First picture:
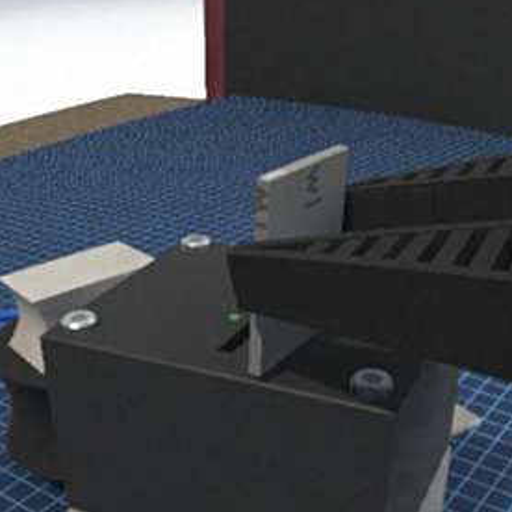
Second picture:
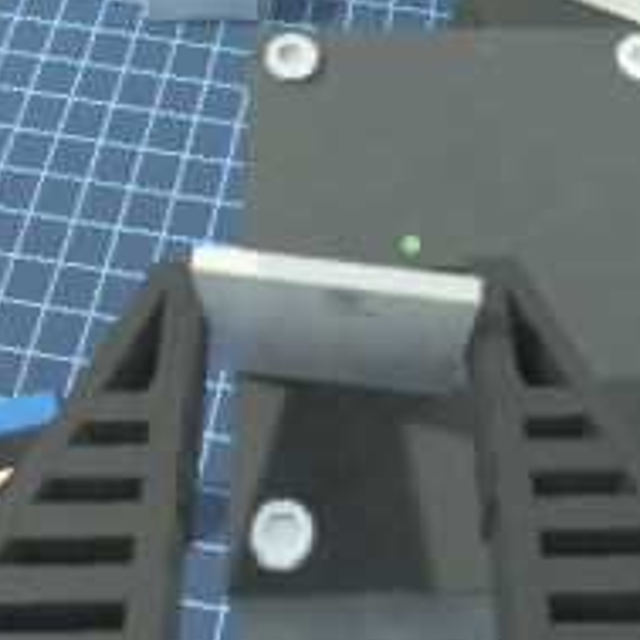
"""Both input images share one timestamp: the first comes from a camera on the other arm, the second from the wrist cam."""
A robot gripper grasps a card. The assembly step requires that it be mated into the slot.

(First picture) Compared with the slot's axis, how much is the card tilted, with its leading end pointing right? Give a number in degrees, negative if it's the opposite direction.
-2.7
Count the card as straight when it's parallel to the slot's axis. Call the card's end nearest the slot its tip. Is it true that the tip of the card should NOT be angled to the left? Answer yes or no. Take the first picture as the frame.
yes
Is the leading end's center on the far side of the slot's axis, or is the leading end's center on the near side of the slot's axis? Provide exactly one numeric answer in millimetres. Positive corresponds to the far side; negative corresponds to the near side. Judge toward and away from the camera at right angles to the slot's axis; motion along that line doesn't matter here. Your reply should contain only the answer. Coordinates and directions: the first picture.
-12.4
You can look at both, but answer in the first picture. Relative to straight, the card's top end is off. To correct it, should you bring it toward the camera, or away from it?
away
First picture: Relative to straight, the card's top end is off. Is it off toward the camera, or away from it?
toward
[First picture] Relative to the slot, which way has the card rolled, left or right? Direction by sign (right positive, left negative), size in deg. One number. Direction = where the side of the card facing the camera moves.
-7.5
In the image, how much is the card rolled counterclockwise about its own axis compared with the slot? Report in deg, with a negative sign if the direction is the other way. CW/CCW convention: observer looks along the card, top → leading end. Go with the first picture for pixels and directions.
-7.5
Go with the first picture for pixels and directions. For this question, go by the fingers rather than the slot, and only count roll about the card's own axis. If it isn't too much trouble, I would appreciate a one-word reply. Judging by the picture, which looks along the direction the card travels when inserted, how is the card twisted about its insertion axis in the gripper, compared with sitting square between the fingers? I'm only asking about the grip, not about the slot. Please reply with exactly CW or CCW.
CW
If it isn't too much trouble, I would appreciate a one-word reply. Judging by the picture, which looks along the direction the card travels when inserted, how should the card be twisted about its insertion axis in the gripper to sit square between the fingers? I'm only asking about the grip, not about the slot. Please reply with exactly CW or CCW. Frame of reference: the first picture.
CCW
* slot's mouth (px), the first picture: (255, 322)
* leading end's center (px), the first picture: (293, 345)
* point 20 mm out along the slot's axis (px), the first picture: (254, 218)
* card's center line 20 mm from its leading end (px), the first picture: (301, 234)
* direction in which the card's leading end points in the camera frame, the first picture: [-0.06, 0.80, 0.59]
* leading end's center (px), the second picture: (336, 373)
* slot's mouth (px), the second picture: (413, 280)
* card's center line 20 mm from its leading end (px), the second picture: (336, 316)
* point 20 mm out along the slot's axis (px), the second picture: (426, 203)
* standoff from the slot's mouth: 1.8 mm
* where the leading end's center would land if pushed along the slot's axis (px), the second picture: (336, 378)
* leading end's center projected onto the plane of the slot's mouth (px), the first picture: (293, 354)
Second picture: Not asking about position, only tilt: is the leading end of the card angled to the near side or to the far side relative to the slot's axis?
far side
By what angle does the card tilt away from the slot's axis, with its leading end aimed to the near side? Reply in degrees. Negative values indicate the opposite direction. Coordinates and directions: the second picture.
-3.4
